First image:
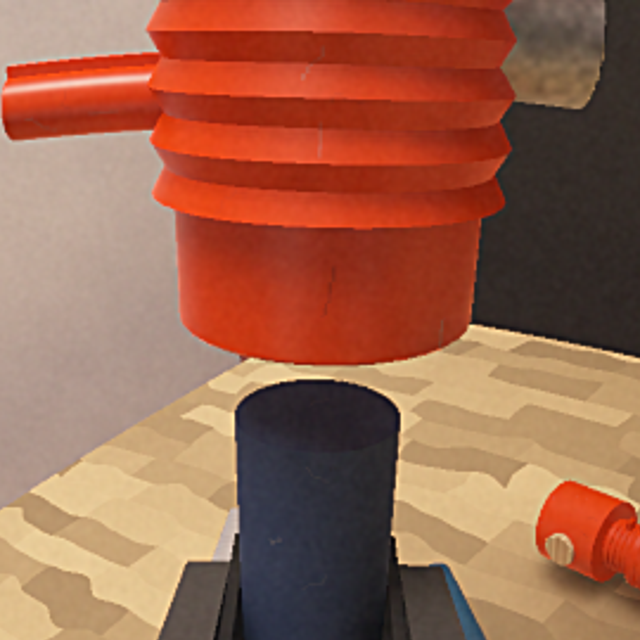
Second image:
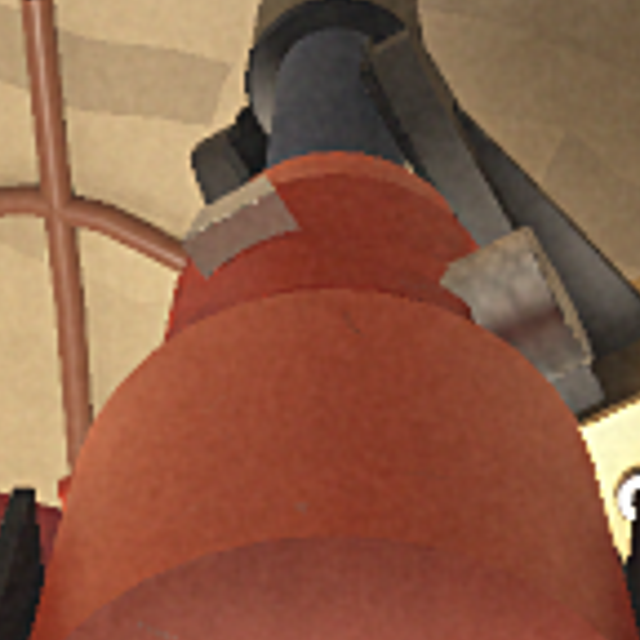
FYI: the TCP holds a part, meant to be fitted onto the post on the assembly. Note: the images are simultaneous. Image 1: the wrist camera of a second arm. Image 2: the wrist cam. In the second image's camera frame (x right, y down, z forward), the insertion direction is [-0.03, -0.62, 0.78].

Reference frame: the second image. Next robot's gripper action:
It's lined up and straight, so guide it straight on.
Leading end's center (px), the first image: [325, 311]
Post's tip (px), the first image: [317, 412]
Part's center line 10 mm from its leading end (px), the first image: [329, 172]
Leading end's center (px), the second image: [336, 278]
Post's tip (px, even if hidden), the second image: [335, 244]
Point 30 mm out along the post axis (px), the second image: [333, 422]
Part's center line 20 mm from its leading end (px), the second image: [335, 401]
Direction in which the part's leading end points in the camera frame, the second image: [-0.03, -0.62, 0.78]
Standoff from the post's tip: 0.8 cm
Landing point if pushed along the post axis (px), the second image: [336, 239]
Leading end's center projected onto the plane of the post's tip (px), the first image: [322, 411]
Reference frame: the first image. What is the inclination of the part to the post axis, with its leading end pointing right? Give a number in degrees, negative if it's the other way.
0
